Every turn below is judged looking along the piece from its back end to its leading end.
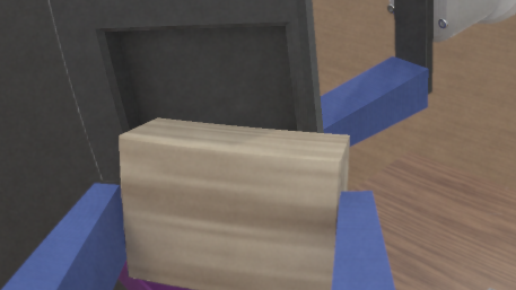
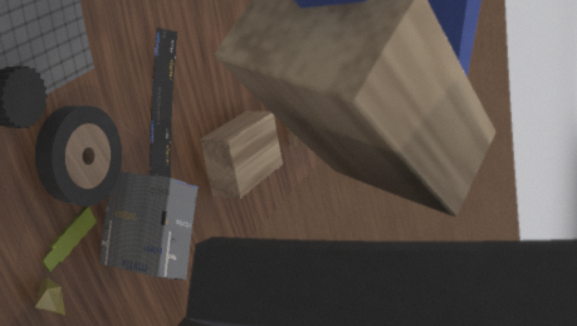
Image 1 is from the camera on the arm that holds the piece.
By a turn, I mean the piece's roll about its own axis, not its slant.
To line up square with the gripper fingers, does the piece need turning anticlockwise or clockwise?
anticlockwise
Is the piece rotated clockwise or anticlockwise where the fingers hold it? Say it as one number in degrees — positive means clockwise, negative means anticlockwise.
5
